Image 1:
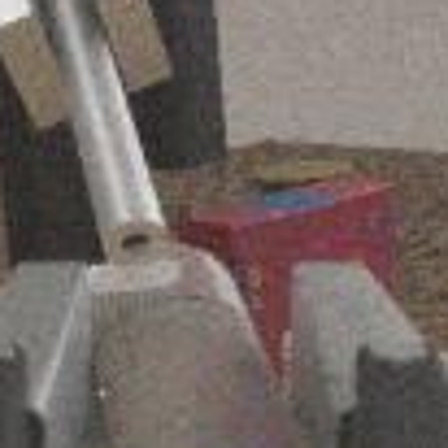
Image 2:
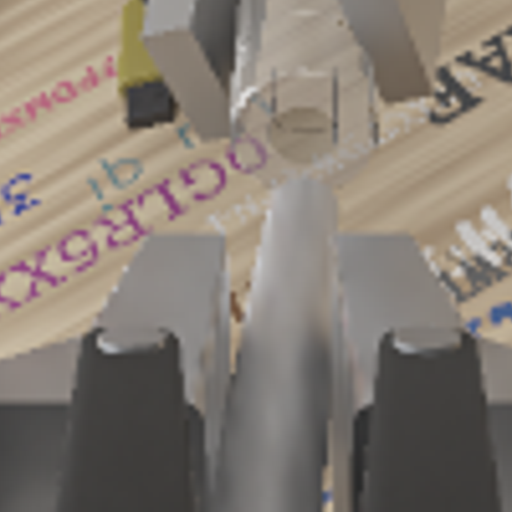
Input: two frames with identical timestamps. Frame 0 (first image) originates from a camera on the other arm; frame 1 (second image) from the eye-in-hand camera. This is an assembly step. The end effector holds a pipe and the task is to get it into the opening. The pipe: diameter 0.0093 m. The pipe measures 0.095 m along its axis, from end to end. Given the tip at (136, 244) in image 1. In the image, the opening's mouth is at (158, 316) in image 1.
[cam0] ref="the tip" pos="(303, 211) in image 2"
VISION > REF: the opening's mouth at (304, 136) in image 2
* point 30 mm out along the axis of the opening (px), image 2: (304, 268)
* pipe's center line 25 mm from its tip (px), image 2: (295, 277)

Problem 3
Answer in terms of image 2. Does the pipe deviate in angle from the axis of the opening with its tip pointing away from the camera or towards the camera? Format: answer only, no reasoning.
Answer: away

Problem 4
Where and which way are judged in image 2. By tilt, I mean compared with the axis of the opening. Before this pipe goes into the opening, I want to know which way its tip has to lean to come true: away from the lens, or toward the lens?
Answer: Toward the lens
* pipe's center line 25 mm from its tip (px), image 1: (106, 138)
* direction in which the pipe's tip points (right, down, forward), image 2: [0.04, -0.34, 0.94]

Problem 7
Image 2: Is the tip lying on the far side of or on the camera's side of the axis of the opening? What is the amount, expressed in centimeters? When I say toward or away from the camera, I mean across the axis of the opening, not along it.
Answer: 0.15 cm to the camera's side

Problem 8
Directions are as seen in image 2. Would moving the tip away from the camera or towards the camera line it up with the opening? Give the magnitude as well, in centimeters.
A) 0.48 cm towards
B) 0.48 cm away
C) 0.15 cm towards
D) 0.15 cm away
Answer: D
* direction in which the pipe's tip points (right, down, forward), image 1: [0.22, 0.70, -0.68]
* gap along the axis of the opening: 2.01 cm
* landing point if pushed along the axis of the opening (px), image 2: (303, 127)
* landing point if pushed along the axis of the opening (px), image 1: (154, 306)

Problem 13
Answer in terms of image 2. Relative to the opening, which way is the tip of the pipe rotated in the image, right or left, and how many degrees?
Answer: Right, 2 degrees
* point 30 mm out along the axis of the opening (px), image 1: (131, 227)
